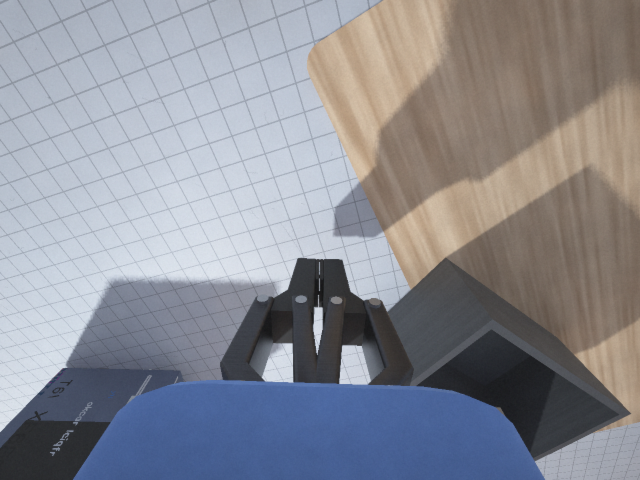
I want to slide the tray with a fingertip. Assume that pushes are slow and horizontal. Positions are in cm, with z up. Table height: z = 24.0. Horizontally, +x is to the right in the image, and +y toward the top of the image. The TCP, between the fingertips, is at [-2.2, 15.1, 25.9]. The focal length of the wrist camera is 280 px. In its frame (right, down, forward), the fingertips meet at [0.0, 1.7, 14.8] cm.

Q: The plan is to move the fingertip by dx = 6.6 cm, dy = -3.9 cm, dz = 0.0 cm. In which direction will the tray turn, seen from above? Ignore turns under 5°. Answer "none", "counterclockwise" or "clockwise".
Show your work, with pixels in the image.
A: The push goes from [319, 272] to [430, 330].
In the image, it goes mostly right.
The center of mass is at [482, 356].
The push's line passes through the center of mass.
Pushing right, through the center of mass, slides it with almost no turn.
Answer: none
